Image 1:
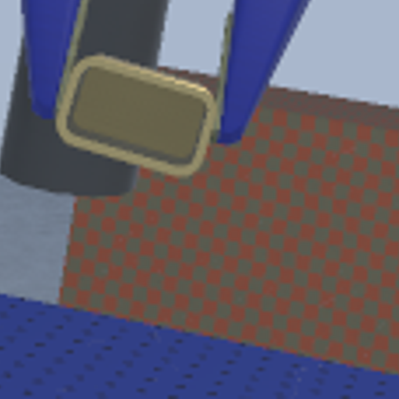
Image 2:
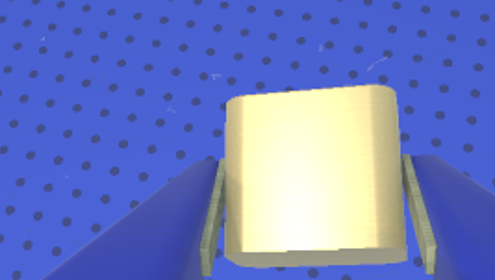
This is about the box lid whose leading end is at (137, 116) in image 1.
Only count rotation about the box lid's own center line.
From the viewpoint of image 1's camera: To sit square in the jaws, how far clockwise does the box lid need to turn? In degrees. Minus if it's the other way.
-8

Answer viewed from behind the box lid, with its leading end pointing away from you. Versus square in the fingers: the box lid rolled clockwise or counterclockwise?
Counterclockwise

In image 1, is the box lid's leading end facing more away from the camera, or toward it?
Toward

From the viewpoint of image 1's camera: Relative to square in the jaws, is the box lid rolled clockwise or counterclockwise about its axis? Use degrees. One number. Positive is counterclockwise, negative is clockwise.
-8
